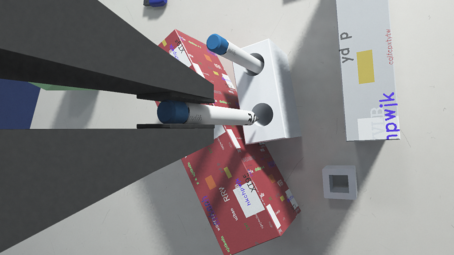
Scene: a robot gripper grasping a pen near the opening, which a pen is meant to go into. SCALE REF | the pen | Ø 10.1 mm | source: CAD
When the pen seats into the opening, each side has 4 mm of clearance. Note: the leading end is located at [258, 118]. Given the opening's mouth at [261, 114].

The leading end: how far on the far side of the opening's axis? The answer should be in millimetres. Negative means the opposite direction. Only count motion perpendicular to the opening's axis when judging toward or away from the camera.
0.3

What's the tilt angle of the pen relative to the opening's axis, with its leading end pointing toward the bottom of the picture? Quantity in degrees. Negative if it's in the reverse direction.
0.0

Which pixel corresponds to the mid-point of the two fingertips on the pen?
[199, 114]

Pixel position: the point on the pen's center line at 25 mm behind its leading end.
[244, 117]

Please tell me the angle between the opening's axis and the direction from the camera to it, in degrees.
20.7°

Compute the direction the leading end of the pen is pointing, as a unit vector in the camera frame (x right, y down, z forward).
[0.48, 0.00, 0.88]

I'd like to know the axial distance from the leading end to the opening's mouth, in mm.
4.7 mm

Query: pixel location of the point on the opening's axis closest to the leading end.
[259, 114]

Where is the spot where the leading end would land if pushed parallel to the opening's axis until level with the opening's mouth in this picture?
[261, 119]
